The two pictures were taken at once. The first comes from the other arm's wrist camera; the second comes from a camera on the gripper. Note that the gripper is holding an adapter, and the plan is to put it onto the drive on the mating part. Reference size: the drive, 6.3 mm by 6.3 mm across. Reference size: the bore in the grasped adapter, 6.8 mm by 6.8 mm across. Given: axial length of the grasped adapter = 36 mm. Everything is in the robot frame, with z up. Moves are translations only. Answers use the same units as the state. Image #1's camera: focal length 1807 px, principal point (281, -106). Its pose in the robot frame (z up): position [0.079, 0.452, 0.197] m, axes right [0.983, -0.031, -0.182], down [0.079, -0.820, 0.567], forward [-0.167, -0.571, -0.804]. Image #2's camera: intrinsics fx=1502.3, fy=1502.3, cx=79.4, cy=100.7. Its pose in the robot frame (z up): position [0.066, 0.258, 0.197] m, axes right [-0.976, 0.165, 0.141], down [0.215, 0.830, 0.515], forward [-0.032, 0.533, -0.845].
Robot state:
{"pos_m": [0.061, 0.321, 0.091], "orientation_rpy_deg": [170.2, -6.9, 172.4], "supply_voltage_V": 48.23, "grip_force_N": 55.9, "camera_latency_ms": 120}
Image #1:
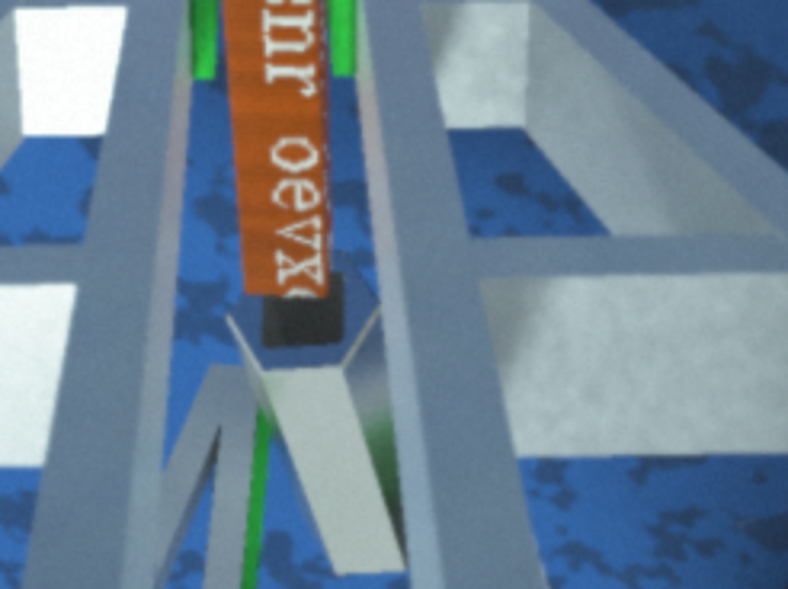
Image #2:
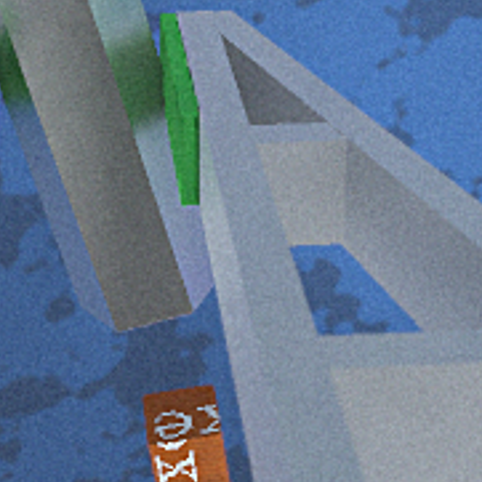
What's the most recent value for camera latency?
120 ms
